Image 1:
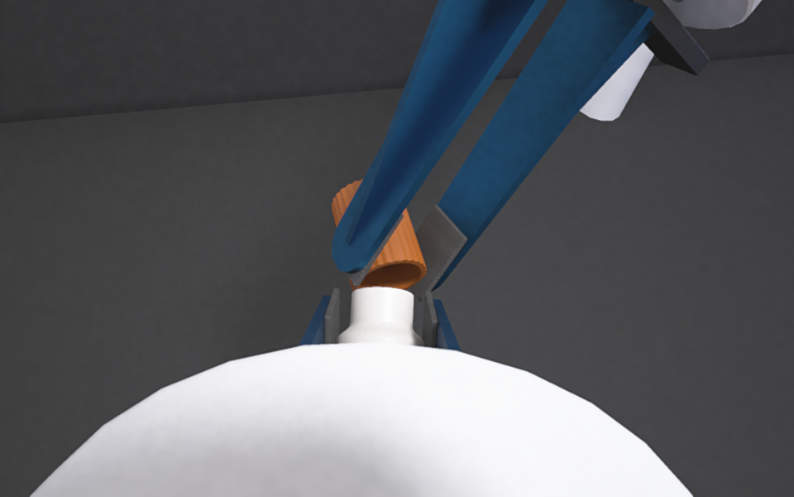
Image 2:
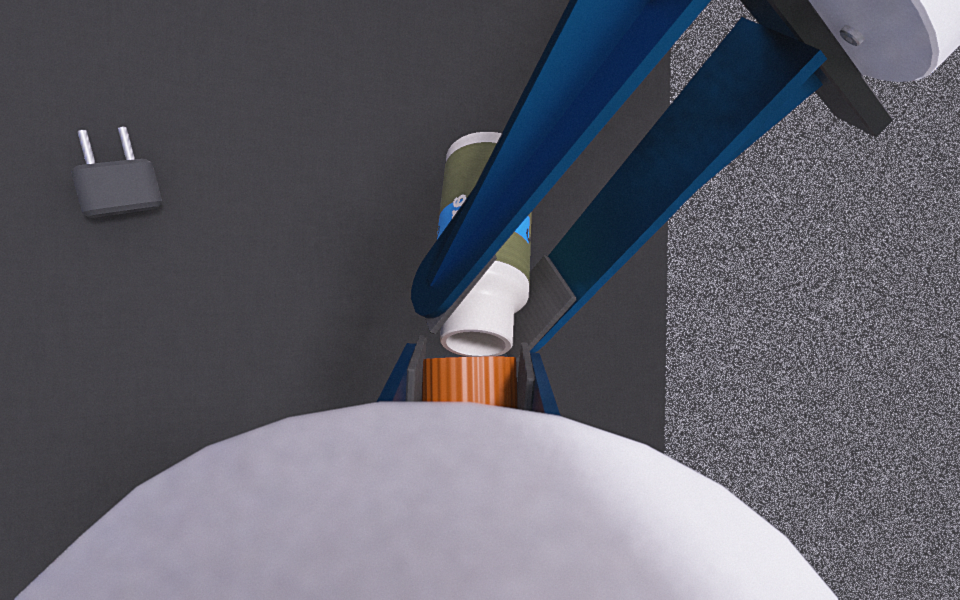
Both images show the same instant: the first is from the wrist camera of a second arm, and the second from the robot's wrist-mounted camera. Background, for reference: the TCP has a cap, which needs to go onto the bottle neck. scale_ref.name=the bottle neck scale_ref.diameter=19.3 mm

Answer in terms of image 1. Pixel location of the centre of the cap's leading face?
[389, 280]
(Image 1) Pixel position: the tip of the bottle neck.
[382, 294]
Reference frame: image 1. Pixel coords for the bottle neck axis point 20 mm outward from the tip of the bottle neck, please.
[385, 234]
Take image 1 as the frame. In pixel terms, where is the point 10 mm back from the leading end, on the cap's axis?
[381, 253]
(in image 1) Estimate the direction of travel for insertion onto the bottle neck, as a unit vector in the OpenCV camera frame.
[-0.04, 0.95, -0.31]
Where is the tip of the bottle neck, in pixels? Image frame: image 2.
[475, 344]
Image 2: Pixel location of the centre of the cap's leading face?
[468, 358]
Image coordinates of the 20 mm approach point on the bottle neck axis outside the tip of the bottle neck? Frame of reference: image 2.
[470, 417]
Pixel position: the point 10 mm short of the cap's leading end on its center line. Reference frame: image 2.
[469, 397]
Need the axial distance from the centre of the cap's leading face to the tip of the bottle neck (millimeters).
4.7 mm
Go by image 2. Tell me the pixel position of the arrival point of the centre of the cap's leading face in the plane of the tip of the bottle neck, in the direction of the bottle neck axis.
[470, 342]
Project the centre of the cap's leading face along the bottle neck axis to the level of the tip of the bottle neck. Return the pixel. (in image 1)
[388, 294]
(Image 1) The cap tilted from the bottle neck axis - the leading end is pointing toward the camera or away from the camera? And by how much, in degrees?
Toward, 12 degrees
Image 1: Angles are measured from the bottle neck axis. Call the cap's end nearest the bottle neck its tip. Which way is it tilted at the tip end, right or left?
right
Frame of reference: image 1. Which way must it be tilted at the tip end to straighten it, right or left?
left
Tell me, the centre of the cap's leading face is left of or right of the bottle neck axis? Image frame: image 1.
Right
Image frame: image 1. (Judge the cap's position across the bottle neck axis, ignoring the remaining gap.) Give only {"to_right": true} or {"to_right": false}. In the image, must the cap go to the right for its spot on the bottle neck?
{"to_right": false}
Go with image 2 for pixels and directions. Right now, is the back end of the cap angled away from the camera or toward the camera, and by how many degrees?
Away from the camera, 20 degrees
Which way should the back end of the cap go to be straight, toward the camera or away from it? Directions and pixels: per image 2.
Toward the camera, by 20°.
